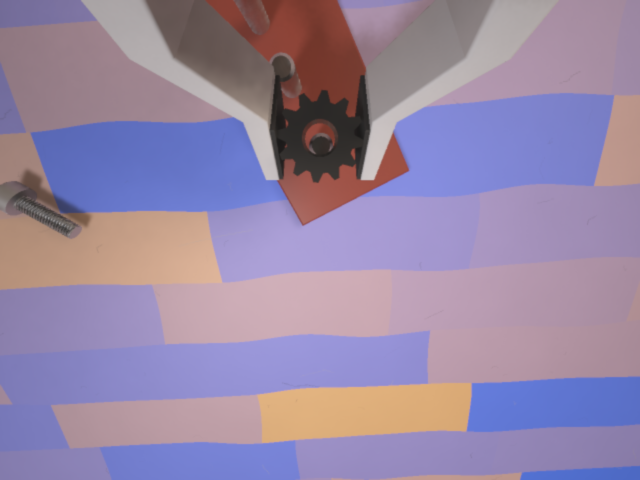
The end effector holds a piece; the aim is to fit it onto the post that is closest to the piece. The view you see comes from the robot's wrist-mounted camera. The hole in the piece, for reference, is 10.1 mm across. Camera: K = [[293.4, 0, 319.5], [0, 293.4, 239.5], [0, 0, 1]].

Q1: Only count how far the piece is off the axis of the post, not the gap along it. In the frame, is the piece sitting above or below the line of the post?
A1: Above

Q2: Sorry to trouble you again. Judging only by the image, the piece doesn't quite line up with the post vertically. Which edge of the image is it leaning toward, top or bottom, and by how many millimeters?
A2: Top, 2.1 mm

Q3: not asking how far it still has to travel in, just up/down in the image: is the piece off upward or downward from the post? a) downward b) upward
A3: b
